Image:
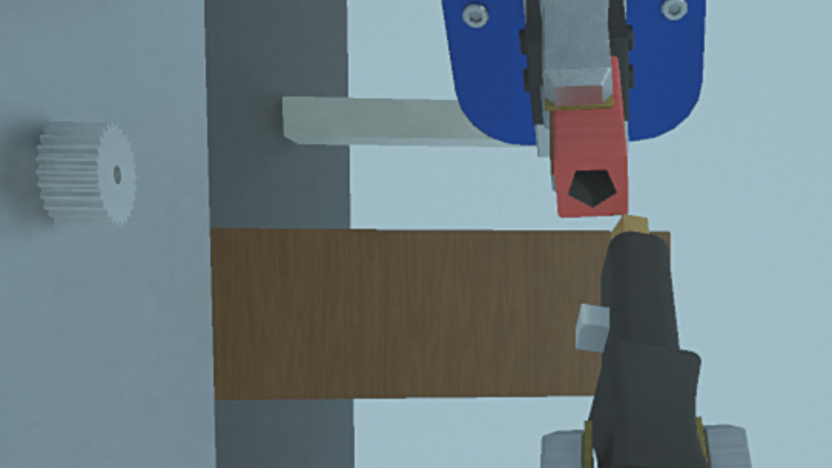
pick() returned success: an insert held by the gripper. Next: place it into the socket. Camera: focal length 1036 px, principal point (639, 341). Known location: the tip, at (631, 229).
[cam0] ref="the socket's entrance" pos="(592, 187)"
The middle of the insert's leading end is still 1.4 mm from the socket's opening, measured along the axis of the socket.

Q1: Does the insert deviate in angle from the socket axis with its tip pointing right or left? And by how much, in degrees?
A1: Right, 1 degree
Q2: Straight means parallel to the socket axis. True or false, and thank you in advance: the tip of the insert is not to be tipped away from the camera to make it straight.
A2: True
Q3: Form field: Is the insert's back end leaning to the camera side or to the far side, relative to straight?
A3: The back end leans 8° to the camera side.
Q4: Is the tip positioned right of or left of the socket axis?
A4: Right
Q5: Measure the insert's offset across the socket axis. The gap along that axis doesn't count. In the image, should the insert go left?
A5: Yes
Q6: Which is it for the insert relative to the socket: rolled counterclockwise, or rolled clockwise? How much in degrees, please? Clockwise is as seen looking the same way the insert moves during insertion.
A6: Clockwise, 13 degrees
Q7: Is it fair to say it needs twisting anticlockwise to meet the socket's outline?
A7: Yes
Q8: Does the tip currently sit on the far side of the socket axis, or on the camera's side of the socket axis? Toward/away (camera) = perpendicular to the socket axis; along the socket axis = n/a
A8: Far side
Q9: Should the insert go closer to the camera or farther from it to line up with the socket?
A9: Closer
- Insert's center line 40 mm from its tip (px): (645, 441)
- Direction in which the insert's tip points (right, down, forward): [-0.04, -0.62, 0.79]
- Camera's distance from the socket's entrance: 13.3 cm
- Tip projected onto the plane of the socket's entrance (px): (631, 222)
